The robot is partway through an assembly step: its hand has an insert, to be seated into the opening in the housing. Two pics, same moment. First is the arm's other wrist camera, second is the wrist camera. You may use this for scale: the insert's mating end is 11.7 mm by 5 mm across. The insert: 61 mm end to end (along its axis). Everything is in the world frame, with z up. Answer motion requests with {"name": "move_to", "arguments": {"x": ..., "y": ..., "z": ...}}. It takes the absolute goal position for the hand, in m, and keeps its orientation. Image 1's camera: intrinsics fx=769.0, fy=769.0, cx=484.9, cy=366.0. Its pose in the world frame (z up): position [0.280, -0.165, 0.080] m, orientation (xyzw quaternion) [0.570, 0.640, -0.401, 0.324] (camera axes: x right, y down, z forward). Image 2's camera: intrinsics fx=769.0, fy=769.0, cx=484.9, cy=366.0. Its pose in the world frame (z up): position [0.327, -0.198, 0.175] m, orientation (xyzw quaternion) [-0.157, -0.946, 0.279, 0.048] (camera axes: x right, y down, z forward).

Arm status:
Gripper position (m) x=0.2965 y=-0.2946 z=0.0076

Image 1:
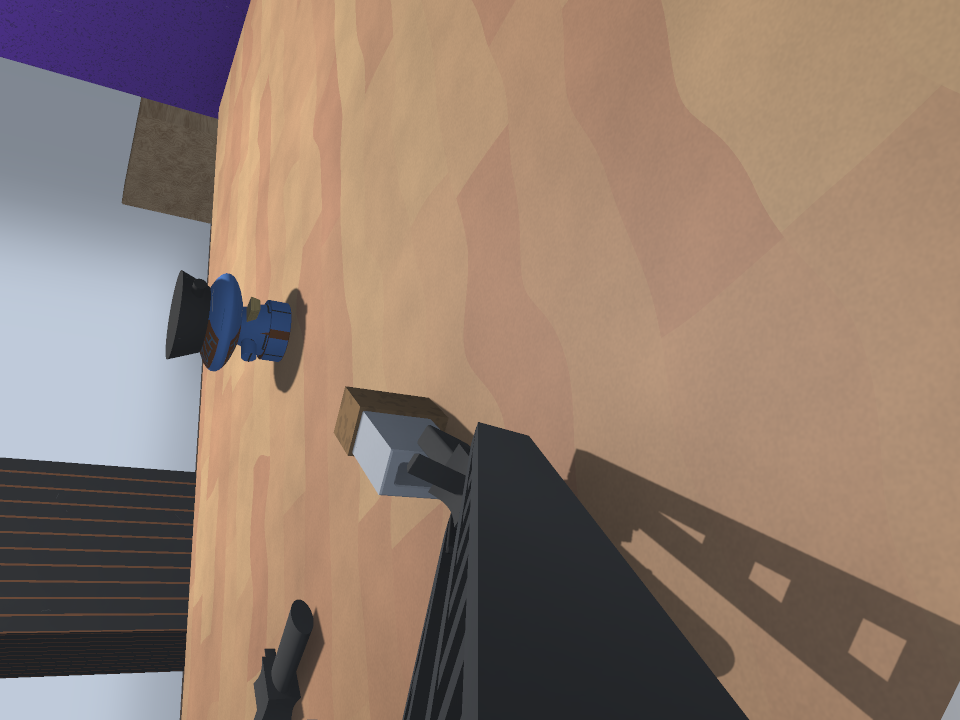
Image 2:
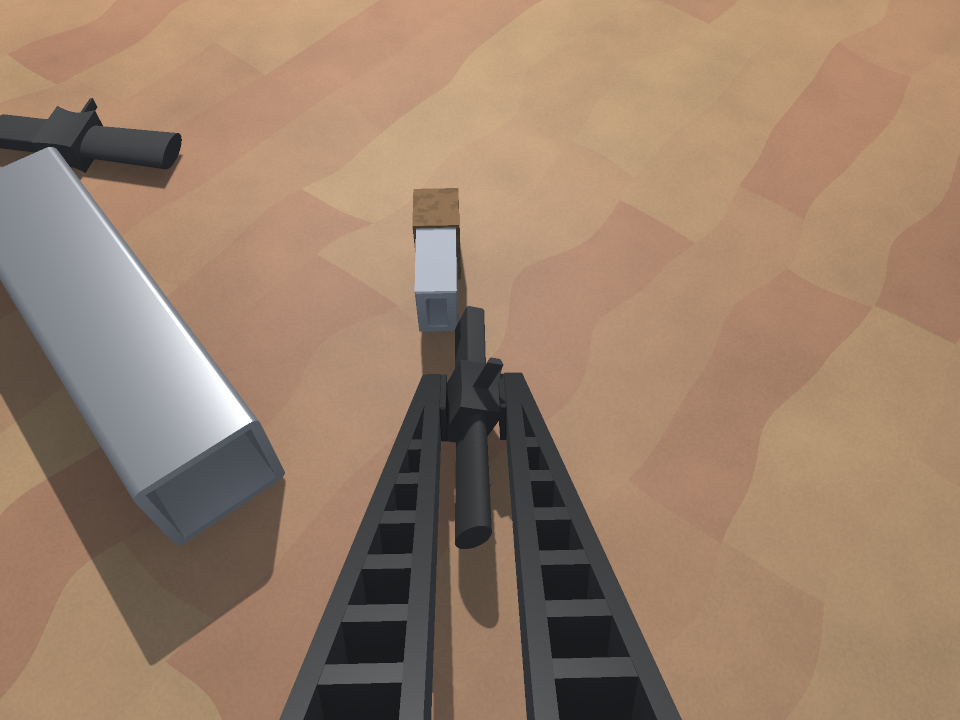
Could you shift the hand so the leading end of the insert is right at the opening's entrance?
{"name": "move_to", "arguments": {"x": 0.3044, "y": -0.2979, "z": 0.0095}}
